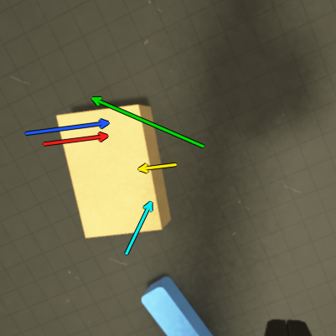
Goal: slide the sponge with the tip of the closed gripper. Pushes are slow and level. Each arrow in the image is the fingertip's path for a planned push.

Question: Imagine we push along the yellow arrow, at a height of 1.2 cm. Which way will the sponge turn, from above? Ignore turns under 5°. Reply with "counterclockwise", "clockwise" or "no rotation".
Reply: no rotation

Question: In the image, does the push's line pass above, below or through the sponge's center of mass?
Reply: Through it

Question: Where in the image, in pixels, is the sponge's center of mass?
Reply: (118, 171)

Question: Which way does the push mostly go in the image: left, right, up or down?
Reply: left

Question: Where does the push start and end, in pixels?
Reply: From (175, 164) to (139, 169)
